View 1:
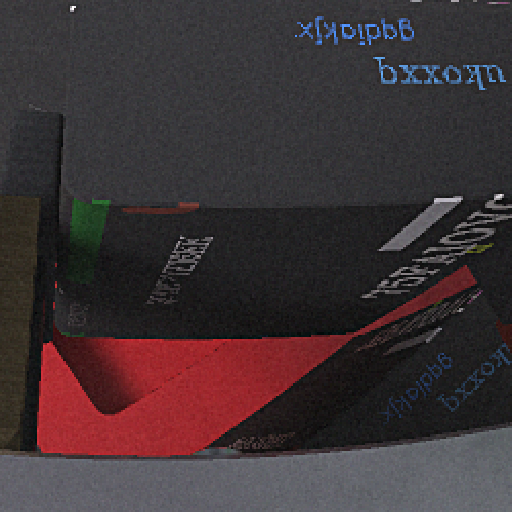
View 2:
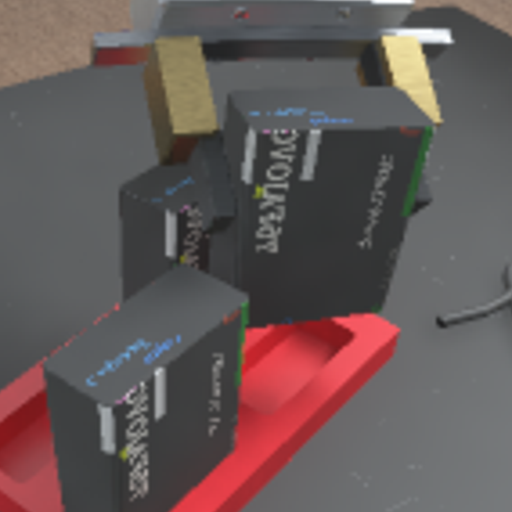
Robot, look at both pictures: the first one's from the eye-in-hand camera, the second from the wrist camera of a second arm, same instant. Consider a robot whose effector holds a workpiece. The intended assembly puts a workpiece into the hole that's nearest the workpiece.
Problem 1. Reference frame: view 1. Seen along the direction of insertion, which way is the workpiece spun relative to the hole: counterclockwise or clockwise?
It's spun clockwise.
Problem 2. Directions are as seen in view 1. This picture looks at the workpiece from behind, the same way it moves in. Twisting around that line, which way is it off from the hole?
Clockwise.
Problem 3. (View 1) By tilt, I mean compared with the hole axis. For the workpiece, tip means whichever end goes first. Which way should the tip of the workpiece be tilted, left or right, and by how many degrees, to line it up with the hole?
Left, 2 degrees
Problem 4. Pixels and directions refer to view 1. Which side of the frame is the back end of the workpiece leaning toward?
Left
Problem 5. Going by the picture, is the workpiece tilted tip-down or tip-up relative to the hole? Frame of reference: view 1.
tip-down
